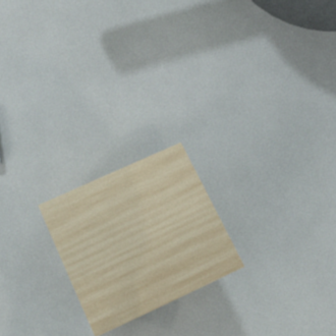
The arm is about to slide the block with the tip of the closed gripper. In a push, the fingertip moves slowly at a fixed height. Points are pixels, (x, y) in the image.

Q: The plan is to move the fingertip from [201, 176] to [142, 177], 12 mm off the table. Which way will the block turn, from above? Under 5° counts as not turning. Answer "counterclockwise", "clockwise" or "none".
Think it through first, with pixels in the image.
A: In the image, it goes mostly left.
The center of mass is at [131, 238]. Projected to the push's height, it's at [127, 240].
The push's line passes above the center of mass.
Pushing left, above the center of mass, turns it counterclockwise.
Answer: counterclockwise
